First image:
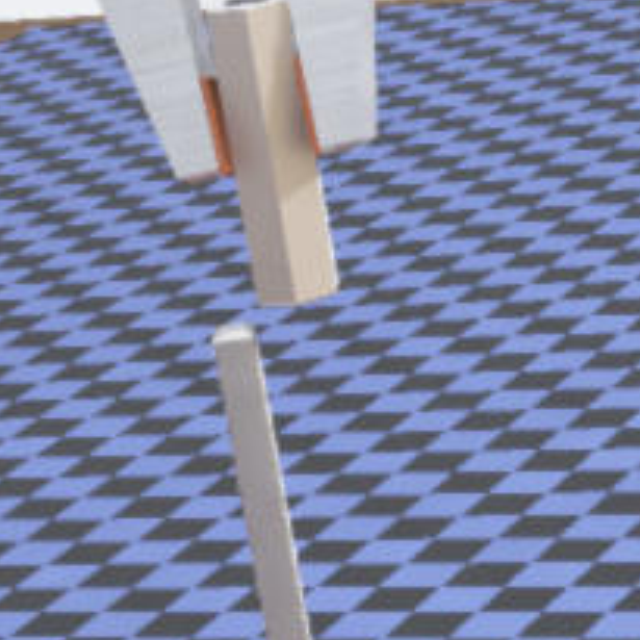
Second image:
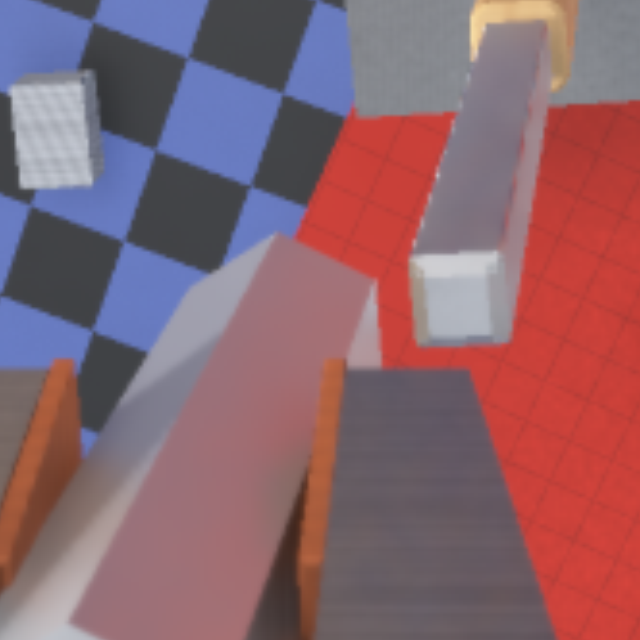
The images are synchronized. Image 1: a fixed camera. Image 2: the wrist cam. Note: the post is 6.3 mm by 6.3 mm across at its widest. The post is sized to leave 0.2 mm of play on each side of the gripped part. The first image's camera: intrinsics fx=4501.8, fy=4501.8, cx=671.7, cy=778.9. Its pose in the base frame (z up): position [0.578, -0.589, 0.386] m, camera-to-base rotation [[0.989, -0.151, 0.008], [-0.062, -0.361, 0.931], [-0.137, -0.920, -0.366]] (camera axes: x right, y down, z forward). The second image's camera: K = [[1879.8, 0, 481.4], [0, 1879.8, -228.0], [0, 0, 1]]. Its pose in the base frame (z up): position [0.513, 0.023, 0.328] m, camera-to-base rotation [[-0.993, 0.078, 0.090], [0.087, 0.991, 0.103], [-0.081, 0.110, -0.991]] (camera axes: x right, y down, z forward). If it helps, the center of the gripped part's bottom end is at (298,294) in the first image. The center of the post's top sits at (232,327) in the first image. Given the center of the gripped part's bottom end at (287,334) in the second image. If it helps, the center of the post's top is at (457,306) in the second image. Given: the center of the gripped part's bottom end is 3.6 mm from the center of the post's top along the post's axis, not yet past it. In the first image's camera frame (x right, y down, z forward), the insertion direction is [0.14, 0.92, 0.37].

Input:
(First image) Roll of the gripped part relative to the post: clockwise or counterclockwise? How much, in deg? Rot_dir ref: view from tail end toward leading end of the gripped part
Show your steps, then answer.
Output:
Across its leading end, its midline runs from (259,299) to (338,288)
Matched to the post, that would run from (258,300) to (338,288)
So it's rolled about 1° clockwise
Answer: Clockwise, 1°
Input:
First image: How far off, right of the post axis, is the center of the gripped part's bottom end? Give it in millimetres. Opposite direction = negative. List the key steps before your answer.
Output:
Leading end at (298,294), post at (232,327)
Gap along the axis ≈ 3.6 mm
Pushed straight on, it lands at (302,317)
Its miss has a component of 70.8 px right
Scale that way ≈ 6.66 px/mm
Offset = 70.8 / 6.66 = 10.6 mm
Answer: 10.6
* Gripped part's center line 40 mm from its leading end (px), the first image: (252,32)
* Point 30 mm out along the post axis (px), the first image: (197,133)
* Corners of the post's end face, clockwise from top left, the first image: (215,325), (250,320), (249,329), (214,334)
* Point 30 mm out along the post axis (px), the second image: (401,542)
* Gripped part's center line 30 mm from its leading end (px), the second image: (173,586)
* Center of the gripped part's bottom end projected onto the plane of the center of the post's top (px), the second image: (297,312)
